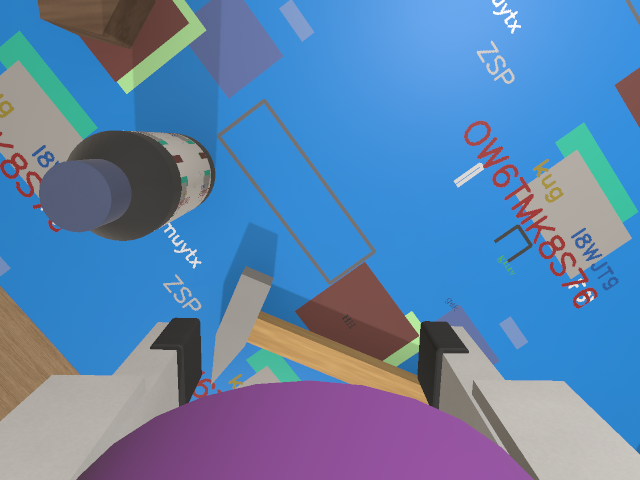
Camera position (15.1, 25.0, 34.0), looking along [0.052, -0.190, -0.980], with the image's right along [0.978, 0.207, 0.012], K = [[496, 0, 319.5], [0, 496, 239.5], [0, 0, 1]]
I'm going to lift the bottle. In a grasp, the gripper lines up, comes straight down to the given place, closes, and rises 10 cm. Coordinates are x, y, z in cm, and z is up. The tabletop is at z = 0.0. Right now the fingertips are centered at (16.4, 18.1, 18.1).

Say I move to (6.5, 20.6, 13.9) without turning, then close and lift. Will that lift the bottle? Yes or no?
Yes
